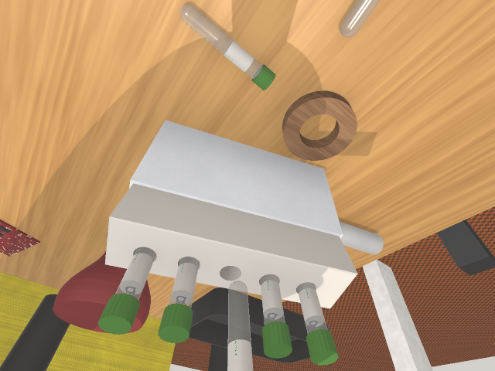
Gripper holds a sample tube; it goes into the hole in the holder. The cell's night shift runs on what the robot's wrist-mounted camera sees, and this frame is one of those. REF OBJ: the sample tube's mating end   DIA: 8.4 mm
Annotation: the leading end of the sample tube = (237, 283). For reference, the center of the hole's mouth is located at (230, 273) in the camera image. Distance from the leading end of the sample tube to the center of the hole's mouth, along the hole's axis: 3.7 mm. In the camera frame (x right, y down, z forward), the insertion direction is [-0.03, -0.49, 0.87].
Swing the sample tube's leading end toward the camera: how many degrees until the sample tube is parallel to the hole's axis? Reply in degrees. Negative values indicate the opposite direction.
0.0

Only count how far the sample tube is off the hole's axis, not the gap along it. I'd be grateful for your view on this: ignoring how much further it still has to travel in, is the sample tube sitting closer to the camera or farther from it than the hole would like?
farther
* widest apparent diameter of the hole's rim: 22 px
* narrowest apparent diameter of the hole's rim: 15 px
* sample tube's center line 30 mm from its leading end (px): (239, 355)
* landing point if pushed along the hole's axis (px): (237, 276)
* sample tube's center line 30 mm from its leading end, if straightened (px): (237, 355)
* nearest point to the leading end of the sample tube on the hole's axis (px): (230, 279)
